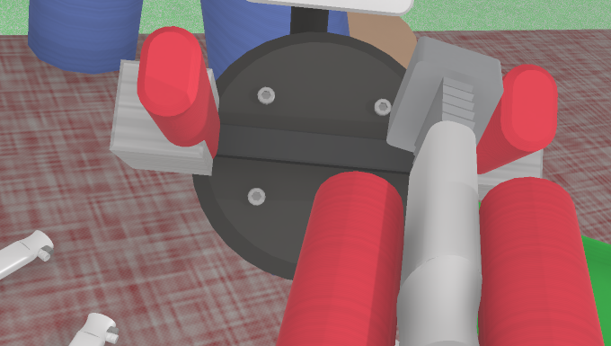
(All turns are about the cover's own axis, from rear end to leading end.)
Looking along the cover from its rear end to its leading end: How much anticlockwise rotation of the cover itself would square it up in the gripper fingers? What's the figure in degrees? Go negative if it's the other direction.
19
